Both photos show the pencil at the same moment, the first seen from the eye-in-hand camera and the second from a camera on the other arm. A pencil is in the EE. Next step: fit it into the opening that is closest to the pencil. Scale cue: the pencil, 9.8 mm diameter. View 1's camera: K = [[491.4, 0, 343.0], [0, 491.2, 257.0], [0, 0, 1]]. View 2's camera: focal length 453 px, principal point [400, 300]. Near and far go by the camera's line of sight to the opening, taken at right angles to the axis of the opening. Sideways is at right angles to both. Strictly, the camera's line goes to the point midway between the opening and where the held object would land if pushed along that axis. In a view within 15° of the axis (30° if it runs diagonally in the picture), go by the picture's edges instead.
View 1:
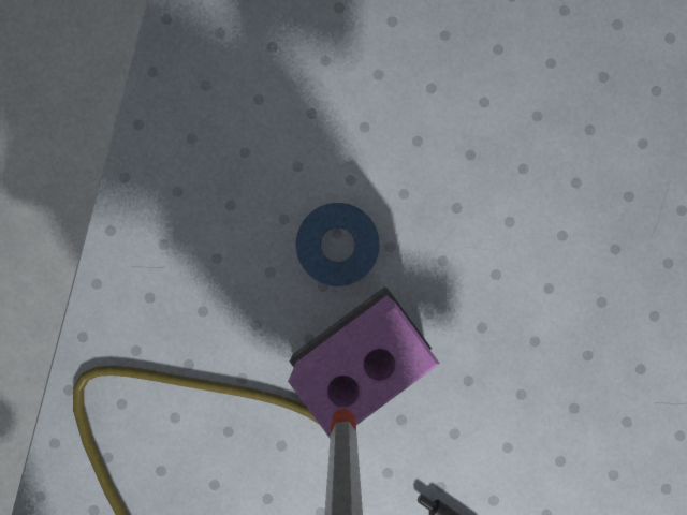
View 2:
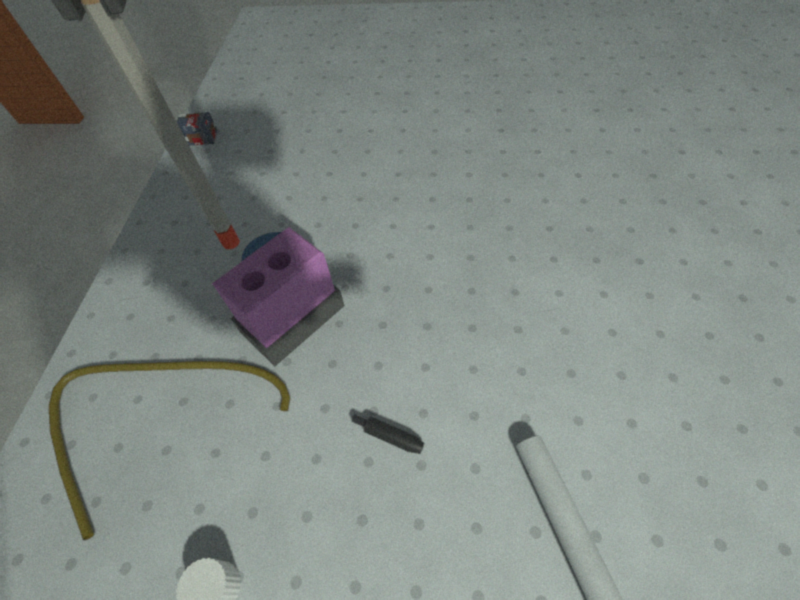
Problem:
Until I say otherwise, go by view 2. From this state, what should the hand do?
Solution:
It's lined up and straight, so push it straight in.
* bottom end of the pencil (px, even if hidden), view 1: [343, 420]
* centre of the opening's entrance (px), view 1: [343, 391]
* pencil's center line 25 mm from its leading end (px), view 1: [343, 443]
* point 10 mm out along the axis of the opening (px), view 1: [343, 397]
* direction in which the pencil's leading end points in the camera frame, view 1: [0.00, 0.00, 1.00]
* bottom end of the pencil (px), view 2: [231, 244]
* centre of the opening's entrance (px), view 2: [252, 280]
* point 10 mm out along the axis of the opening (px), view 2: [247, 270]
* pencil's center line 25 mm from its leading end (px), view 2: [214, 212]
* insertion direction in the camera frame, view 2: [0.05, 0.55, 0.83]
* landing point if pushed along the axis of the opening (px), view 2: [252, 281]
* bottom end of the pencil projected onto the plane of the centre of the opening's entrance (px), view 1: [343, 394]
